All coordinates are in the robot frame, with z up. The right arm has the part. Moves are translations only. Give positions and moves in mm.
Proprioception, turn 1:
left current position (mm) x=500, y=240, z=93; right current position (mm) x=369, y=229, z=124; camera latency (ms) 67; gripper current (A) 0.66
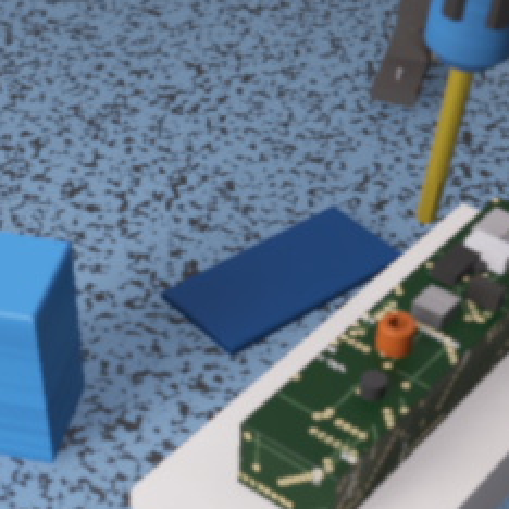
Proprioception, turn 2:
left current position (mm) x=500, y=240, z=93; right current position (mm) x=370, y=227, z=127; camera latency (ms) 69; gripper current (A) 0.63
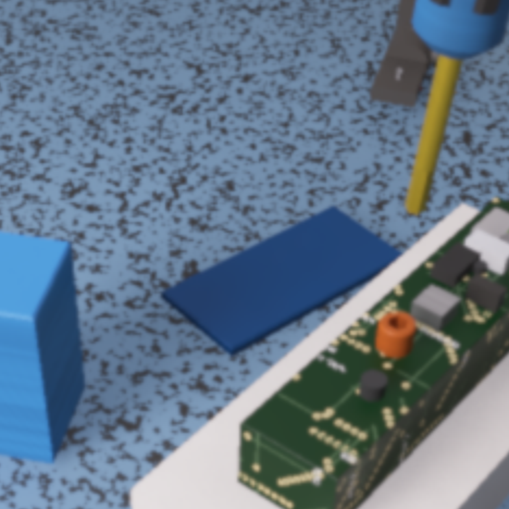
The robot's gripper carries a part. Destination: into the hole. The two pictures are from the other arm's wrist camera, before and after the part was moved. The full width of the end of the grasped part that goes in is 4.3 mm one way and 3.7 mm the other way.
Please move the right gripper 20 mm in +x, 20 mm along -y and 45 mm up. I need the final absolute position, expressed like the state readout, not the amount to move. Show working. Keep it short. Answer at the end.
Now at x=370, y=227, z=127
Move by x=20, y=-20, z=45
x: 370 + 20 = 390
y: 227 - 20 = 207
z: 127 + 45 = 172
=> x=390, y=207, z=172
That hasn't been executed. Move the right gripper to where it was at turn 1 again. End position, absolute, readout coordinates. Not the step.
x=369, y=229, z=124
